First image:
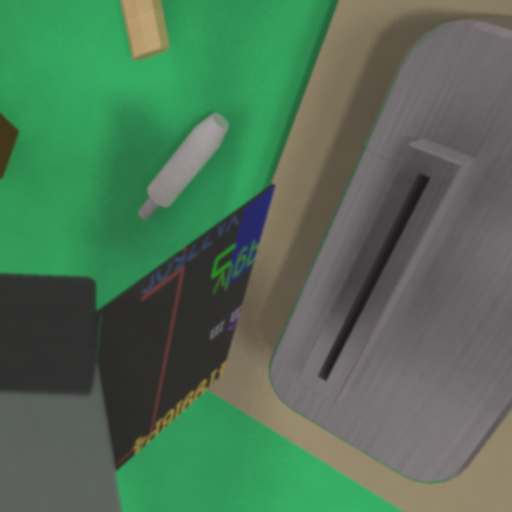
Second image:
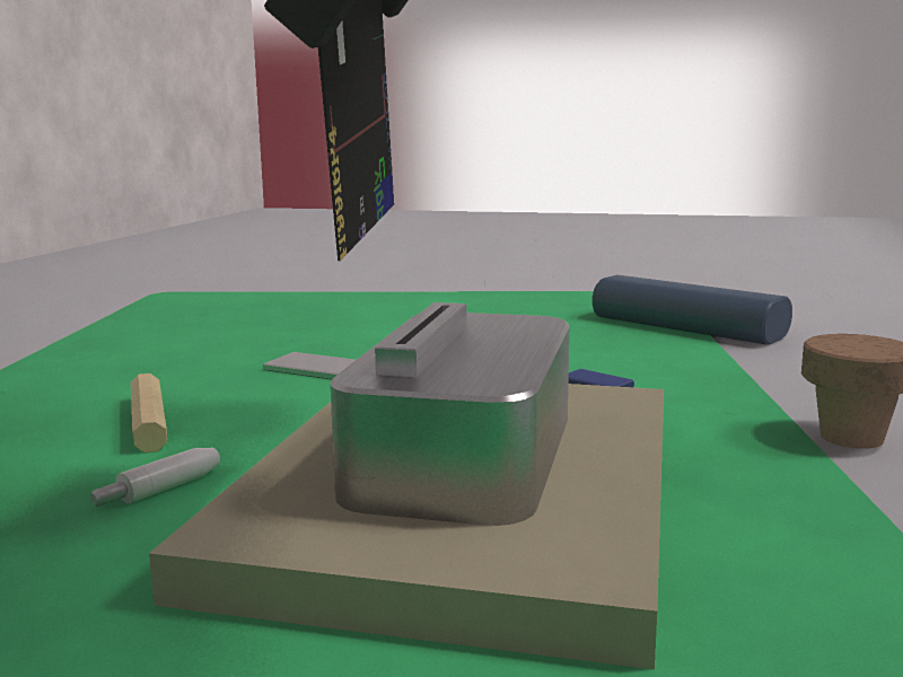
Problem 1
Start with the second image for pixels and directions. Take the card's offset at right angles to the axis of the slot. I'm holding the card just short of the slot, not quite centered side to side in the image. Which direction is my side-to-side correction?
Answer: Rightward.
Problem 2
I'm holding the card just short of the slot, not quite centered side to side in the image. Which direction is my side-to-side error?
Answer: Leftward.
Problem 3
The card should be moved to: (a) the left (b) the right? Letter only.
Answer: b
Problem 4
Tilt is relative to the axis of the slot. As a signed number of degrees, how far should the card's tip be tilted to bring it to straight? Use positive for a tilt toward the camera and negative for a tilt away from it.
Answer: +12°
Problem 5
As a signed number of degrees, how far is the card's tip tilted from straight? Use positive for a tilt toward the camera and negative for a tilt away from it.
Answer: -12°
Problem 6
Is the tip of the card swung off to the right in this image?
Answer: Yes.
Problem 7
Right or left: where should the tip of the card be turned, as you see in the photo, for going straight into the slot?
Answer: left
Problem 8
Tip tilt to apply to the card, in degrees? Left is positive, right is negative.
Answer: +2°
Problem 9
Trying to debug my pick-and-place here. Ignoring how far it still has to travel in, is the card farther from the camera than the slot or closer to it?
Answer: Farther
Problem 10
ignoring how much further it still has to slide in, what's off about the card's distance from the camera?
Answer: it's too far
